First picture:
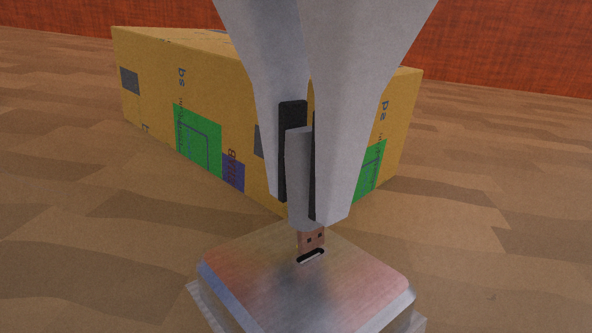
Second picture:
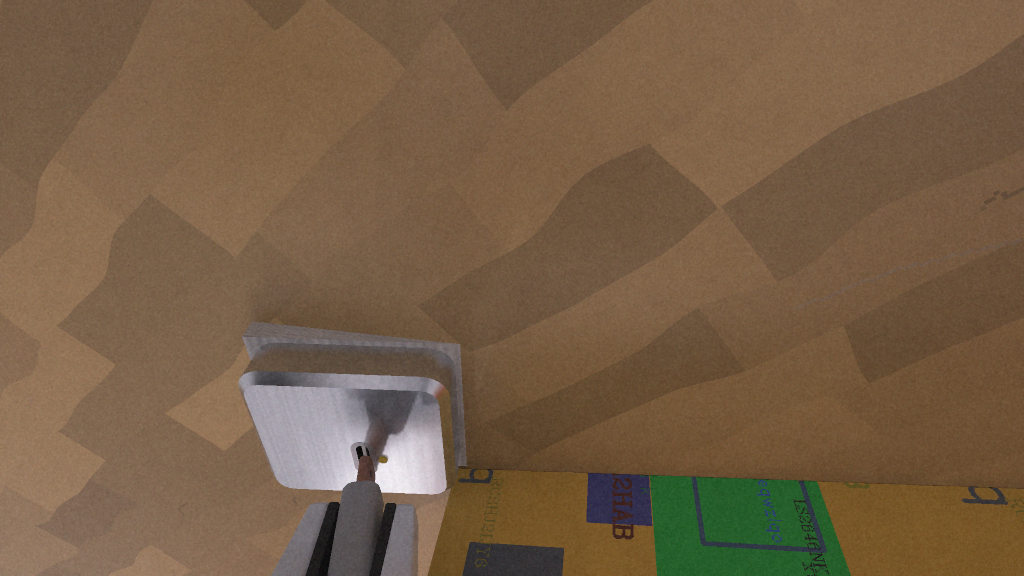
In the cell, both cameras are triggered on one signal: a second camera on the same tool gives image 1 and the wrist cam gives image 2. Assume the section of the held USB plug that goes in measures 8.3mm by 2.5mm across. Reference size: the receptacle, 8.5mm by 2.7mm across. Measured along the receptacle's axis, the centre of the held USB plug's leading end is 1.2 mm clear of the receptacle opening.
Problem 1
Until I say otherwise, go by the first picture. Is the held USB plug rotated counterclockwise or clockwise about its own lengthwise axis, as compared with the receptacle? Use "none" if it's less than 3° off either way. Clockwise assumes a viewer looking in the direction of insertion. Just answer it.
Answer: none
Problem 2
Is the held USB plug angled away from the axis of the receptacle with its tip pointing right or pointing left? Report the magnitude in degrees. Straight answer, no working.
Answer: 5° right
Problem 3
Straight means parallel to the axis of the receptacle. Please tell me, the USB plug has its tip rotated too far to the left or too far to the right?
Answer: Too far to the right.
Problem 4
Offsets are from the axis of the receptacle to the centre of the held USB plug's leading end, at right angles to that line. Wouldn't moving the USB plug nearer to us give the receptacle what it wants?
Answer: Yes
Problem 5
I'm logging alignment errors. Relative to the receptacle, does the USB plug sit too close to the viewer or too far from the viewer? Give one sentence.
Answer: It sits too far from the viewer.
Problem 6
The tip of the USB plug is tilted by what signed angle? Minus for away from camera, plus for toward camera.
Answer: +6°
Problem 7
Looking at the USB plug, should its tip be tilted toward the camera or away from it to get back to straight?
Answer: away
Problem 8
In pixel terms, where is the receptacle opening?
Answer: (310, 255)
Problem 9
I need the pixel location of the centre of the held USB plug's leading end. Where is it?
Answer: (311, 247)
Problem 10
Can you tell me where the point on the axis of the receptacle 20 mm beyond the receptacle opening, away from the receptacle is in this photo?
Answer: (314, 182)
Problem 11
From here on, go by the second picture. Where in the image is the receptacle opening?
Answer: (364, 458)
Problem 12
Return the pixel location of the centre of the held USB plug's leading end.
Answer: (368, 466)
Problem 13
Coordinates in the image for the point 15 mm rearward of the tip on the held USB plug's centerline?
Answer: (358, 532)
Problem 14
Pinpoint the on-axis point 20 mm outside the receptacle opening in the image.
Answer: (336, 547)
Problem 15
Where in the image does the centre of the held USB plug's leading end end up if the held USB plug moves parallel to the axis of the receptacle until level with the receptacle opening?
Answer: (369, 461)
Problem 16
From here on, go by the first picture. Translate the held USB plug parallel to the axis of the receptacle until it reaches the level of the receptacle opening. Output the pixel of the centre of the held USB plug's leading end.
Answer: (311, 251)
